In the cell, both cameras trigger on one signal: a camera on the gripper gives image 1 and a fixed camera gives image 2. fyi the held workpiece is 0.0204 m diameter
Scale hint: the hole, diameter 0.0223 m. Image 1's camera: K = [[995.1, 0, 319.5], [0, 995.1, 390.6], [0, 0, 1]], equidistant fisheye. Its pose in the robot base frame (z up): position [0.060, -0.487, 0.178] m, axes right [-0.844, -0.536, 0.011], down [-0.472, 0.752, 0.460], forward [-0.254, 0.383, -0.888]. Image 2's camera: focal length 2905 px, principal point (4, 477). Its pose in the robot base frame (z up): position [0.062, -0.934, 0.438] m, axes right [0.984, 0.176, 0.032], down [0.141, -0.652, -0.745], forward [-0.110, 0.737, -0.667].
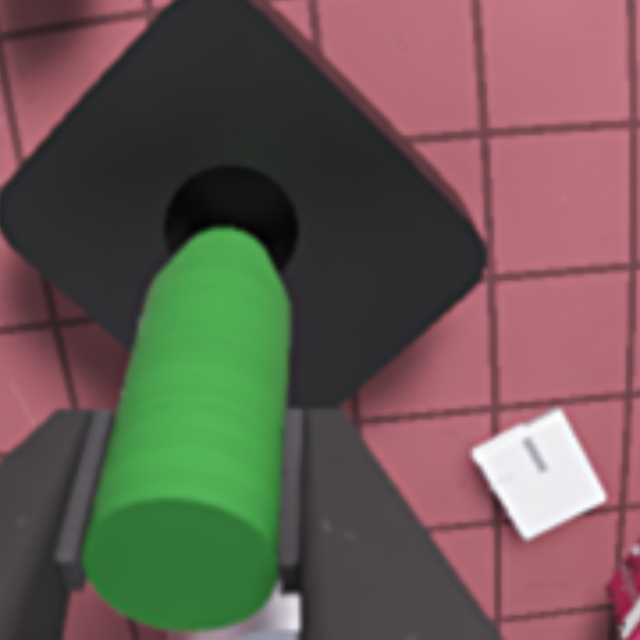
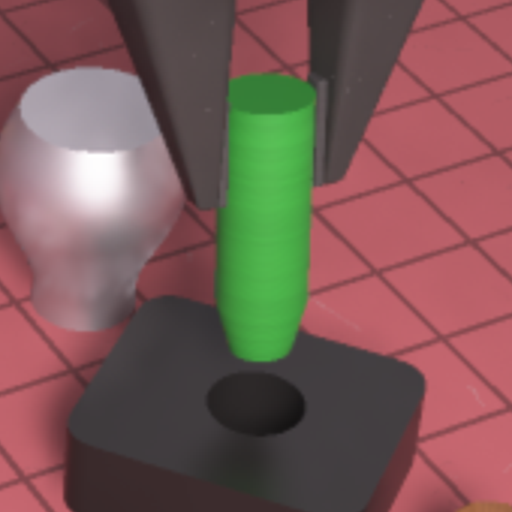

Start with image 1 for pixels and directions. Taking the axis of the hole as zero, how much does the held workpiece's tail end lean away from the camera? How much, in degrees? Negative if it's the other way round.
+10

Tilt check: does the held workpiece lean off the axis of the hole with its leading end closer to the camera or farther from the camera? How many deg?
closer, 10°

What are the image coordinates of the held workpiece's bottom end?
(224, 269)

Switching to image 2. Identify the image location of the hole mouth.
(256, 403)

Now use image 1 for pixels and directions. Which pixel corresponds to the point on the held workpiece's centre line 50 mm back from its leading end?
(189, 501)

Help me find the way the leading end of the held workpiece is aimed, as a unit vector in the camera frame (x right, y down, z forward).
[0.00, -0.61, 0.80]

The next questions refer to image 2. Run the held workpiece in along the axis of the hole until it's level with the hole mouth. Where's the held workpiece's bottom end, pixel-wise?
(253, 400)

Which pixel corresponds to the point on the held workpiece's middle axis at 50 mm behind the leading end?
(265, 138)

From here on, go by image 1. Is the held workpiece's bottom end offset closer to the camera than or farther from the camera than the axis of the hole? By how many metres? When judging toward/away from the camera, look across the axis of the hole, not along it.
farther, 0.0010 m

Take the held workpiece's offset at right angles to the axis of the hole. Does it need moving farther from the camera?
No.

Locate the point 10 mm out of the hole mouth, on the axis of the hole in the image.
(226, 250)

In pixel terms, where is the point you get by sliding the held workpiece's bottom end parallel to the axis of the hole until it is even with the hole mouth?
(232, 236)

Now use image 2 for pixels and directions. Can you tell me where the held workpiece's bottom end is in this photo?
(259, 345)

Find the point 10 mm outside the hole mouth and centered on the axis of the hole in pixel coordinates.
(260, 368)

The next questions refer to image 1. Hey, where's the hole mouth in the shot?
(230, 230)

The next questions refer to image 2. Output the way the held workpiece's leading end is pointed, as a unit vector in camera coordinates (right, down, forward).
[0.02, 0.84, 0.54]
